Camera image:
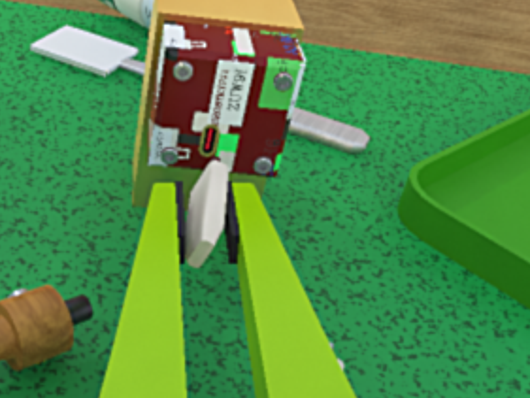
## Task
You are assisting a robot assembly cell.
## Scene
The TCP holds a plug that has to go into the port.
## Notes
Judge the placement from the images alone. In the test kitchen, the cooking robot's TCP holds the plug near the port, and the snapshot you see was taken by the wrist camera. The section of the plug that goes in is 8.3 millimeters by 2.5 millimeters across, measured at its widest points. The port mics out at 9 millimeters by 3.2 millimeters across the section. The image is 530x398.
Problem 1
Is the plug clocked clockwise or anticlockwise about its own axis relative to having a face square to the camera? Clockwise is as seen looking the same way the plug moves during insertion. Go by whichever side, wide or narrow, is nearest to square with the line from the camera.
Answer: Clockwise
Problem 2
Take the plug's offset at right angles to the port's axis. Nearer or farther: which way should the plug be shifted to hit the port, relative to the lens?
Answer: Nearer
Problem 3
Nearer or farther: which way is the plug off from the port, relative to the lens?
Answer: Farther
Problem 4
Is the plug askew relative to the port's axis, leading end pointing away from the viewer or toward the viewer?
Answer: Away
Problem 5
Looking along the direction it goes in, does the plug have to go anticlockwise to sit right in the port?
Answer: Yes
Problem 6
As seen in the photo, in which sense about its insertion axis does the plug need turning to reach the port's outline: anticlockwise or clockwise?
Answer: anticlockwise
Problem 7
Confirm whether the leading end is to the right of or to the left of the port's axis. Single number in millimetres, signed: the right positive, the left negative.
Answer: -0.4
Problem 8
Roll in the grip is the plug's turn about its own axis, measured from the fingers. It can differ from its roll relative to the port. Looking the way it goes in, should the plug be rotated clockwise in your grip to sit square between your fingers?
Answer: No
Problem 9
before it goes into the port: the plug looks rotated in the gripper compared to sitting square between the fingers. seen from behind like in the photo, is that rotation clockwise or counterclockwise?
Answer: clockwise
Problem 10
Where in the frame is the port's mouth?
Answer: (209, 140)
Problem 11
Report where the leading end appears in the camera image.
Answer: (211, 167)
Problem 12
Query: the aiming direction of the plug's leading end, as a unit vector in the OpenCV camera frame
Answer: [0.13, -0.56, 0.82]
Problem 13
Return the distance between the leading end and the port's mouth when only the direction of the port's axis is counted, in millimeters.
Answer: 12.0 mm
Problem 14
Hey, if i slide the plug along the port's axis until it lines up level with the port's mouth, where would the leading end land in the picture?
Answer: (208, 145)
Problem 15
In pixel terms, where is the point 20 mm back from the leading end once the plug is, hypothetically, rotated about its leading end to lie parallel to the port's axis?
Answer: (216, 210)
